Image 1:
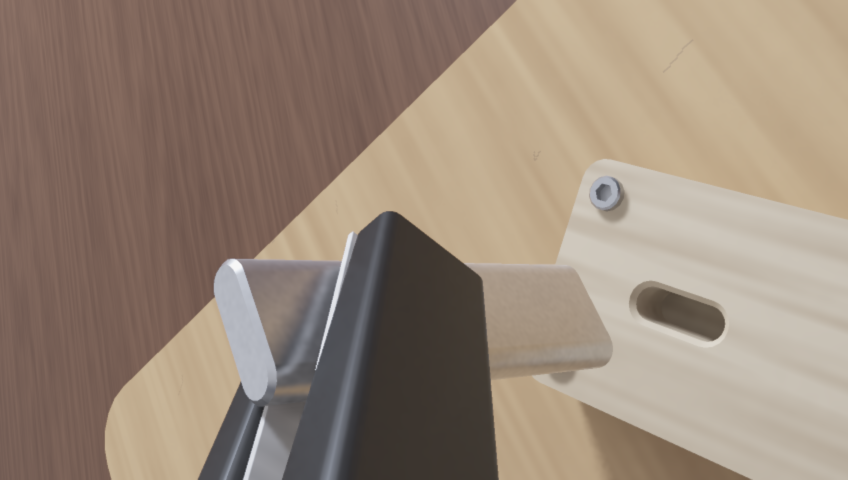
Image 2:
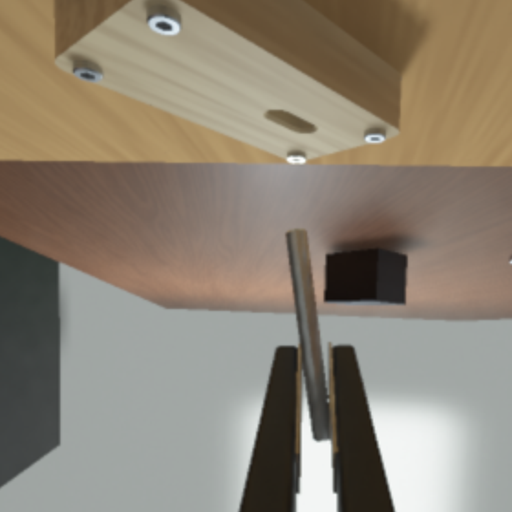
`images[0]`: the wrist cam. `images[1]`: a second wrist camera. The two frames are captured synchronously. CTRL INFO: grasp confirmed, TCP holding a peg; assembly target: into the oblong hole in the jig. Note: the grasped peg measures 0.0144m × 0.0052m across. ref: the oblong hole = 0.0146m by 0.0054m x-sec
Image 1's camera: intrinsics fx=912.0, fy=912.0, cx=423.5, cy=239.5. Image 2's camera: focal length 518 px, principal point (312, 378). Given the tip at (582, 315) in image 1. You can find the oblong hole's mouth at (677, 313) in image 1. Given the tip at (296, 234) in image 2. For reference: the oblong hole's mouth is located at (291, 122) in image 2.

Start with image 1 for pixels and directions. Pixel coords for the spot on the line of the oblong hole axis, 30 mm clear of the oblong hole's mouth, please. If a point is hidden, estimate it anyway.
(581, 298)
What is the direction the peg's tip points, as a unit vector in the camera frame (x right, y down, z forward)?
[0.72, 0.03, 0.69]
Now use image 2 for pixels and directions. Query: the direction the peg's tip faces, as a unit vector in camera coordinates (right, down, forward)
[-0.13, -0.99, -0.08]
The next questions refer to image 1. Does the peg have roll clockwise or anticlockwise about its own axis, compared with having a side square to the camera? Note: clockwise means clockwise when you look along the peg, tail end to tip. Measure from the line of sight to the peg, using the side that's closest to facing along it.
anticlockwise
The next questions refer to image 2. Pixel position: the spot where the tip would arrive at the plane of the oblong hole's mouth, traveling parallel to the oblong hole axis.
(300, 120)
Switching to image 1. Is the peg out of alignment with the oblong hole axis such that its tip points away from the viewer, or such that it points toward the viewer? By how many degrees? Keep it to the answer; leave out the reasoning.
7° toward
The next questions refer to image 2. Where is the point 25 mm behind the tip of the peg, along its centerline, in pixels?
(309, 334)
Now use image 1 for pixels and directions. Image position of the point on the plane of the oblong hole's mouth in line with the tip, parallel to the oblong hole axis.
(668, 326)
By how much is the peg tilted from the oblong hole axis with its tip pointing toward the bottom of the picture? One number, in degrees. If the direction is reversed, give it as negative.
-6
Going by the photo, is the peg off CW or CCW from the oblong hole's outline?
It's off 41° CW.
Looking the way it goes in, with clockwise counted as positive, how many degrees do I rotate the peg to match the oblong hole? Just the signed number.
-41
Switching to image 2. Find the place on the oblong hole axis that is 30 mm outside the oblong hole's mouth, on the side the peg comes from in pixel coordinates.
(287, 246)
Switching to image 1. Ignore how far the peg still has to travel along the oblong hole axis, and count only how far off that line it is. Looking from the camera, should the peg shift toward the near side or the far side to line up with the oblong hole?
Near side
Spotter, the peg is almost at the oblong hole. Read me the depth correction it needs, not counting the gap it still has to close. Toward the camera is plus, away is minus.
+1.2 mm
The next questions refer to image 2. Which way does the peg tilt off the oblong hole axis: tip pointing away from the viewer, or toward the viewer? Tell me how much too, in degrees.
1° away
